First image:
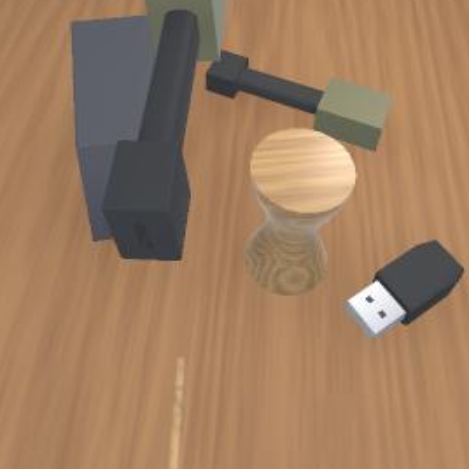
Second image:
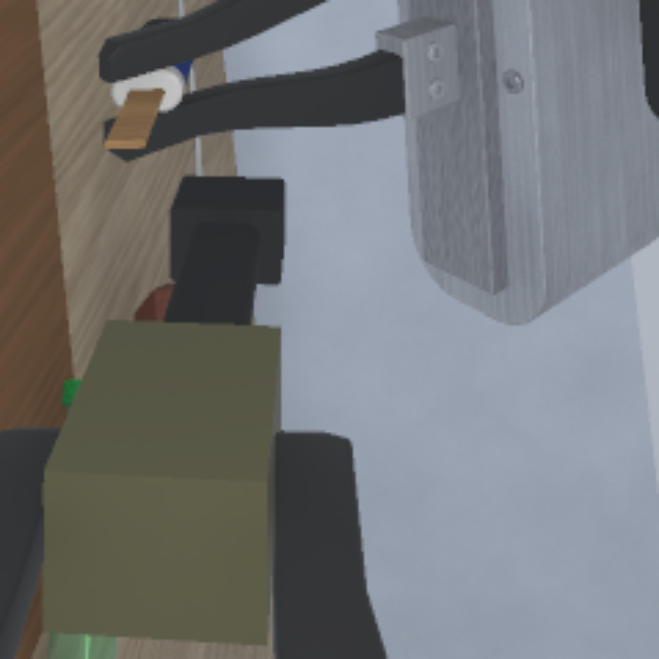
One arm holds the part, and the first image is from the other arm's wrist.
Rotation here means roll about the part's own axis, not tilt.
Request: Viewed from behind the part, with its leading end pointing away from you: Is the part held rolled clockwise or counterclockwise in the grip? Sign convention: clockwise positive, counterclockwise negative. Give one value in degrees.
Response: 0
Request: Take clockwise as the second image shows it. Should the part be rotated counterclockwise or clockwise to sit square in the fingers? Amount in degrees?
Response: 0°
